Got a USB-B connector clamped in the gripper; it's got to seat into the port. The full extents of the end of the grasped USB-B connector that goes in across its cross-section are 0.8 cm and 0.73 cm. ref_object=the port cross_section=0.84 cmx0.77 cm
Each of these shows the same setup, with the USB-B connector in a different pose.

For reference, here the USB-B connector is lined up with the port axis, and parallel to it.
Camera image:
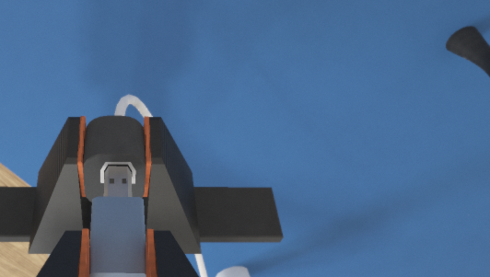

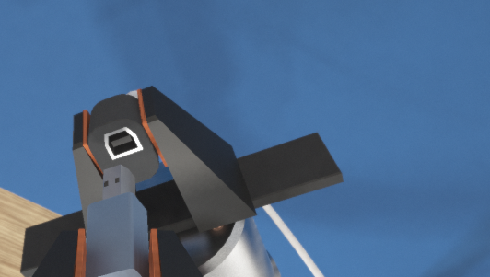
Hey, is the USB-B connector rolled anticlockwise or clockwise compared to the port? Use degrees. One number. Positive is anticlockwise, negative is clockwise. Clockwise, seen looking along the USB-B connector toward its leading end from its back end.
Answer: 3

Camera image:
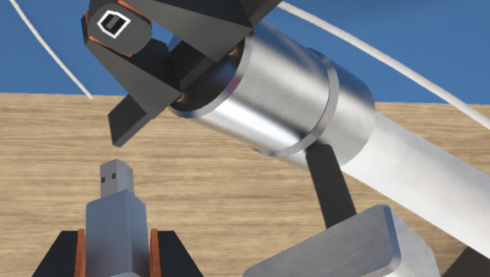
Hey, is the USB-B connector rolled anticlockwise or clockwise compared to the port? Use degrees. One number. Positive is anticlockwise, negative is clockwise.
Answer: -22

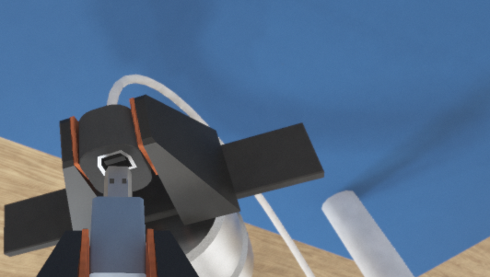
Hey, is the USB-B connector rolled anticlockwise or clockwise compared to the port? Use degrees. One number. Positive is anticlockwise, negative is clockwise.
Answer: -20

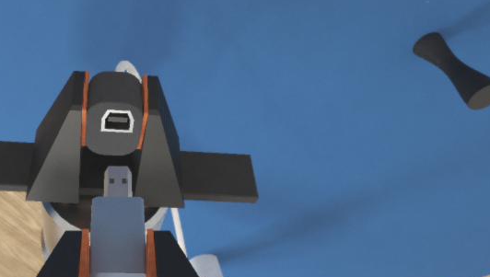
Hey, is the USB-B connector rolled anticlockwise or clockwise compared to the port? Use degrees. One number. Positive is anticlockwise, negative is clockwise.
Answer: 4

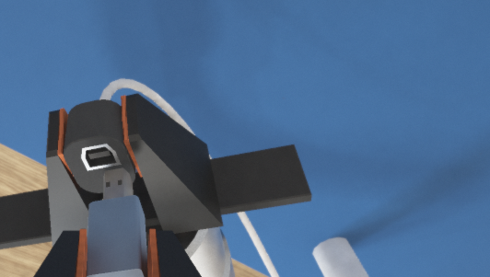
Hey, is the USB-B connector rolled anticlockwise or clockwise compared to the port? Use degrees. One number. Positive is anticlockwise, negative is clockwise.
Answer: -2

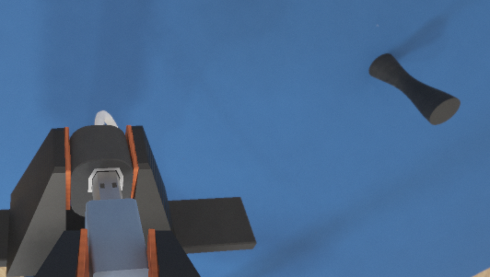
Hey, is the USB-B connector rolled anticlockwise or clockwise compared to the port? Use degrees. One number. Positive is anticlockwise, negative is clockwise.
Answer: 0

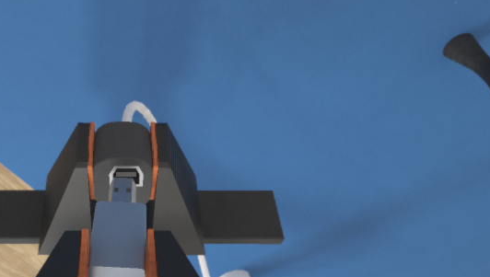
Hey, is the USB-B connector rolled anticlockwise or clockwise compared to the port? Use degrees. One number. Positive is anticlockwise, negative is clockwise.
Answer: 0
